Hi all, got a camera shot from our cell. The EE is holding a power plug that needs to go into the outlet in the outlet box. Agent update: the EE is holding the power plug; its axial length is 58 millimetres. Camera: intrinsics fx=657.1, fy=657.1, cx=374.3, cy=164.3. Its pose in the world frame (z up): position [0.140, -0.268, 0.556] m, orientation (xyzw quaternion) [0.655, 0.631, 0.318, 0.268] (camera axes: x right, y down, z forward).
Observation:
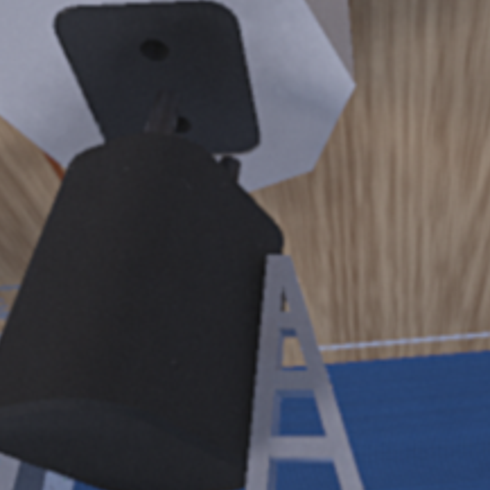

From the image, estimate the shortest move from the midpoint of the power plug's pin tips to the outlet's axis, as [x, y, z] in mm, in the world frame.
[-1.9, -6.9, 0.0]
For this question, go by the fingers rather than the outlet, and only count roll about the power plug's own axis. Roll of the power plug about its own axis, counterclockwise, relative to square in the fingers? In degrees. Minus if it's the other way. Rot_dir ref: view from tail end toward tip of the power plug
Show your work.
Across its tip, its midline runs from (192, 133) to (211, 127)
Square in the fingers, that would run from (190, 130) to (213, 130)
So it's rolled about 24° counterclockwise
=> 24
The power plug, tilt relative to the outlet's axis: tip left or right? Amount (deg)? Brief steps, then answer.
Tip at (201, 130)
50 mm back along its center line: (138, 401)
If it were straight, that would be at (166, 399)
The difference has a component of 28.1 px left
At about 7.82 px/mm, that's 28.1 / 7.82 = 3.6 mm
Its tail end leans asin(3.6 / 50) = 4° that way, so its tip points right
=> right, 4°
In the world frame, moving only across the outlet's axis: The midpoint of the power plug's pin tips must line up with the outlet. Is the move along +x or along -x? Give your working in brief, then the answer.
Move right ≈ -7.2 mm, along [0.32, 0.95, 0.00]
Move to the far side ≈ 0.4 mm, along [0.95, -0.32, 0.00]
x: -7.2 × 0.32 + 0.4 × 0.95 = -1.9 mm
=> -x
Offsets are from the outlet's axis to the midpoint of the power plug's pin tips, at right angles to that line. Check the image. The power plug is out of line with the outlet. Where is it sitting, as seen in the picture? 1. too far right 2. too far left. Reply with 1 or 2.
1
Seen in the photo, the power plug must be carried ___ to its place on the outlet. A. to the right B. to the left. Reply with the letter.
B
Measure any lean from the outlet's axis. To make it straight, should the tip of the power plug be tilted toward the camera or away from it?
The tip should be tilted 2° away from the camera.
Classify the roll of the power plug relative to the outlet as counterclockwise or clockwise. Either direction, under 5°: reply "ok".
counterclockwise
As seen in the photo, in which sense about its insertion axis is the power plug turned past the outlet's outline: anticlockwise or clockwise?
anticlockwise
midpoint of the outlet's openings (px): (167, 89)
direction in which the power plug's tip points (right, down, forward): [0.00, -0.76, 0.65]
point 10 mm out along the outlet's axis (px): (160, 127)
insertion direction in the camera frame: [-0.08, -0.75, 0.65]
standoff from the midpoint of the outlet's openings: 9.4 mm
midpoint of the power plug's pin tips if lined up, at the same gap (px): (160, 125)
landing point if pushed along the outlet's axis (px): (206, 95)
